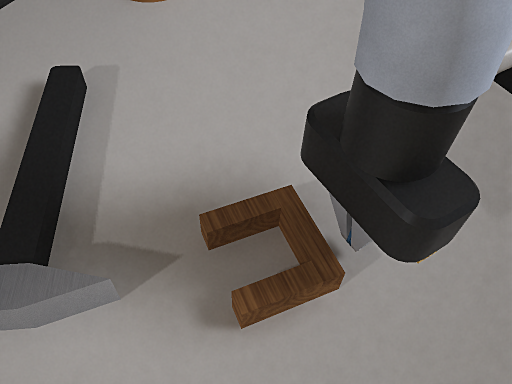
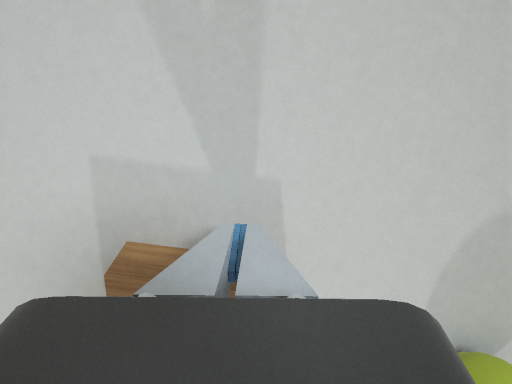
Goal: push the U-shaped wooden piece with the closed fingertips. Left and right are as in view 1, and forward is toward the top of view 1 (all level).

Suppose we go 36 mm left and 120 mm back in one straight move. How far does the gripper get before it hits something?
About 24 mm
